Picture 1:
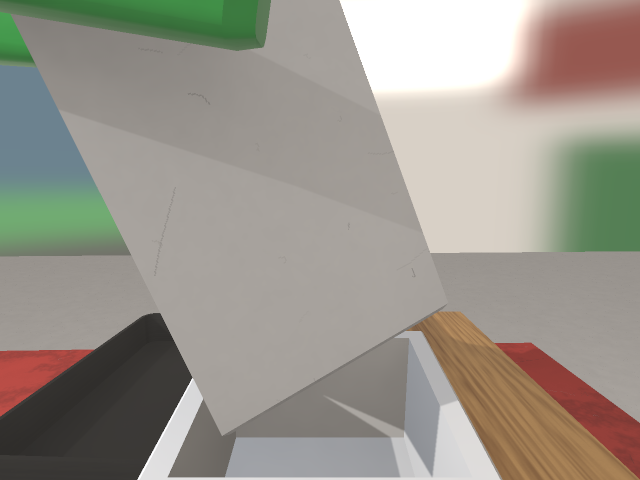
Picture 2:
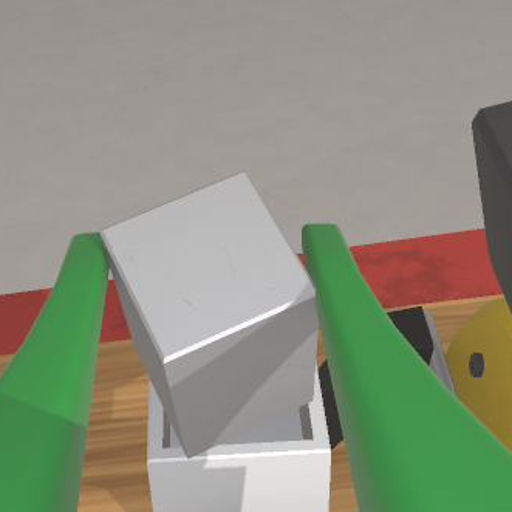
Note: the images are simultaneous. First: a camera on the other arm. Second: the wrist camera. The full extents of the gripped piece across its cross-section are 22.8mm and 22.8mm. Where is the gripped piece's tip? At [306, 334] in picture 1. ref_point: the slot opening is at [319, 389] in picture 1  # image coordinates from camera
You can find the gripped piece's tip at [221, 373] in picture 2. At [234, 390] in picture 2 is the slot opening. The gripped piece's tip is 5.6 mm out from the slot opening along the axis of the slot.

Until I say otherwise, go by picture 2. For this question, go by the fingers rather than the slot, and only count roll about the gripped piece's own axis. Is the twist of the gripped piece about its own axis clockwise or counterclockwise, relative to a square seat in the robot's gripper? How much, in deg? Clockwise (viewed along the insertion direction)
Counterclockwise, 22.6 deg
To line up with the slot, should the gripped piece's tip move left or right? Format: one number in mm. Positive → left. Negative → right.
-2
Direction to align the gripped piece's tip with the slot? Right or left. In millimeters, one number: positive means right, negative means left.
2
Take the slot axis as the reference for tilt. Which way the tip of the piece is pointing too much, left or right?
It points too much to the right.
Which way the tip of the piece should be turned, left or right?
It should be turned to the left.
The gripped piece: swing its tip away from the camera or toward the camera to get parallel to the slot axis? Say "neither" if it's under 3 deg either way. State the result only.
Toward
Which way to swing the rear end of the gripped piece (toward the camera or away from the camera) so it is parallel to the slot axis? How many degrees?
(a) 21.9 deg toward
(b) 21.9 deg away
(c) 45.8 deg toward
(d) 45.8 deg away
b
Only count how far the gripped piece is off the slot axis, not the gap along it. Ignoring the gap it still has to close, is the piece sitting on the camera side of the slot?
Yes
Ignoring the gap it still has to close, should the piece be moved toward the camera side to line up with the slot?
No
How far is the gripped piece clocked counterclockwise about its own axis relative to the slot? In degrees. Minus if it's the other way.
21.8
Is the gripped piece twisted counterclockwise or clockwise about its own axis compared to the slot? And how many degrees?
Counterclockwise, 21.8 deg
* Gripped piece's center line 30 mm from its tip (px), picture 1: [192, 70]
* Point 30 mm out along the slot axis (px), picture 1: [319, 104]
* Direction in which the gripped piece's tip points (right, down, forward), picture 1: [0.37, 0.91, 0.18]
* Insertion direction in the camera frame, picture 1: [0.00, 0.97, 0.23]
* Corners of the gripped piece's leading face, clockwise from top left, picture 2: [138, 347], [251, 297], [309, 400], [189, 456]
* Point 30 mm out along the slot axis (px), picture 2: [228, 252]
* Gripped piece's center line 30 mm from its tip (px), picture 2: [210, 286]
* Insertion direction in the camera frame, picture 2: [0.03, 0.78, 0.62]
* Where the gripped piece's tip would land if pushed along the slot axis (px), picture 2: [223, 397]
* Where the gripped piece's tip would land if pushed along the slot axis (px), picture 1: [307, 379]
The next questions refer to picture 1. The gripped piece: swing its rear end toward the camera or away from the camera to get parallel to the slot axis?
Toward
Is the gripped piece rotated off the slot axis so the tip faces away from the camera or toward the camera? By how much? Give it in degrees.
Toward, 2.5 deg
